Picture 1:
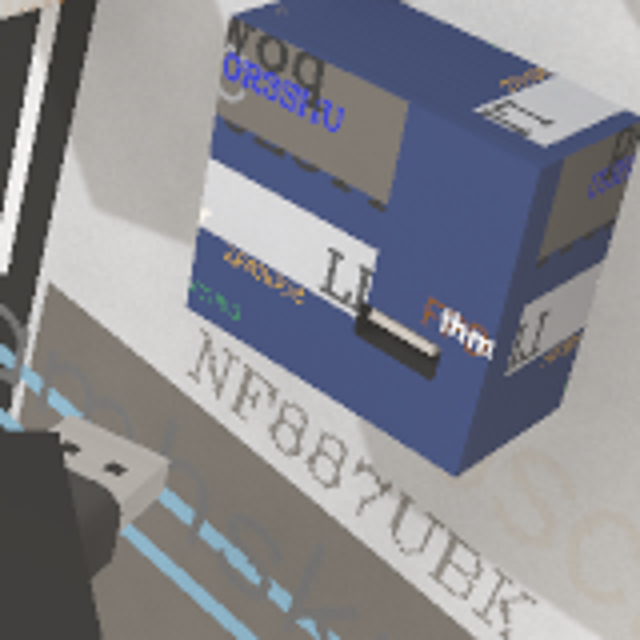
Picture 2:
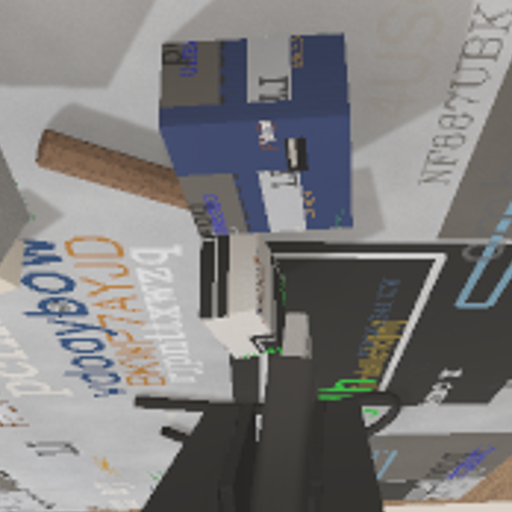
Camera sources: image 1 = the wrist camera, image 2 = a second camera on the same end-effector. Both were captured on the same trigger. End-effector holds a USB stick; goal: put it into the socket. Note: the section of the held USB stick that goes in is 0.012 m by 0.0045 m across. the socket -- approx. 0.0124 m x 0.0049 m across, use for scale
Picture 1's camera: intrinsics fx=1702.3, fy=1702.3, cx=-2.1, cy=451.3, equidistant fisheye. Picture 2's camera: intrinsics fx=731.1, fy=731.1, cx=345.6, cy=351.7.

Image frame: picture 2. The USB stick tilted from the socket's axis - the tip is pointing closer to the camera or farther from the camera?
farther

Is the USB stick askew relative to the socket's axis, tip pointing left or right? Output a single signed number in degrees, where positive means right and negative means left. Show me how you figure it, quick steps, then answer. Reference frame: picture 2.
Tip at (298, 331)
30 mm back along its center line: (286, 453)
If it were straight, that would be at (303, 467)
The difference has a component of 15.9 px left
At about 5.13 px/mm, that's 15.9 / 5.13 = 3.1 mm
Its tail end leans asin(3.1 / 30) = 6° that way, so its tip points right
Answer: 6

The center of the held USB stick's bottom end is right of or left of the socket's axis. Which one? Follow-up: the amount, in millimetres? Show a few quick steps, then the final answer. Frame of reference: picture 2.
Tip at (298, 331), socket at (296, 155)
Gap along the axis ≈ 43.4 mm
Pushed straight in, it lands at (293, 165)
Its miss has a component of 3.7 px left
Scale that way ≈ 4.24 px/mm
Offset = 3.7 / 4.24 = 0.9 mm
Answer: left, 0.9 mm

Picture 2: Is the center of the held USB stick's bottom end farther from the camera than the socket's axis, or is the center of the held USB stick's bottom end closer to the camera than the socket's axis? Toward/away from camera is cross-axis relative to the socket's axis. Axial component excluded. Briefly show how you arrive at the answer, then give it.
Picture 2: tip at (298, 331), socket at (296, 155)
Picture 1: tip at (116, 453), socket at (396, 340)
Let g be the gap along the axis, d the offset away from picture 2's camera, and s the offset to the right in picture 2
s ≈ -0.9 mm
In picture 2 it looks 36.6 mm out along the axis: 0.79 g + 0.62 d = 36.6
In picture 1 it looks -3.7 mm across the axis (down is positive): -0.82 d + 0.58 s = -3.7
Solving: g = 43.3 mm, d = 3.9 mm
Answer: farther

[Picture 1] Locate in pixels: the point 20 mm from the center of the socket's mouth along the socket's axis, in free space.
(289, 400)

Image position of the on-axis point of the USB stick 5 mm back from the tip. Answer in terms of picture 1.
(92, 473)

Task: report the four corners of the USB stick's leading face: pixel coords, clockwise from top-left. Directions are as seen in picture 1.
(70, 412), (171, 458), (163, 494), (64, 448)

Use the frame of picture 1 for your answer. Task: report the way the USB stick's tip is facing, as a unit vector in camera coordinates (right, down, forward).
[0.54, -0.41, 0.73]

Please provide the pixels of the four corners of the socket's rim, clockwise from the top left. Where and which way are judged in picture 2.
(283, 138), (305, 137), (308, 171), (288, 172)

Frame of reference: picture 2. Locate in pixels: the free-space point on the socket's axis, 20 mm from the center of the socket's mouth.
(299, 228)

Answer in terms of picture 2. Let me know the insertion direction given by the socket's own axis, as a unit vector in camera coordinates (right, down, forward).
[-0.06, -0.92, 0.39]

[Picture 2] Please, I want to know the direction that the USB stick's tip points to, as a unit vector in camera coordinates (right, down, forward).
[0.04, -0.79, 0.61]

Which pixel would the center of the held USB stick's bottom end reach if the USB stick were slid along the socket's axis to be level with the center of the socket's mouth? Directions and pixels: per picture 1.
(373, 318)

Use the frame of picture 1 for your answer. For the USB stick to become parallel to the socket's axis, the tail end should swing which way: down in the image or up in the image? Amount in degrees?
up, 8°
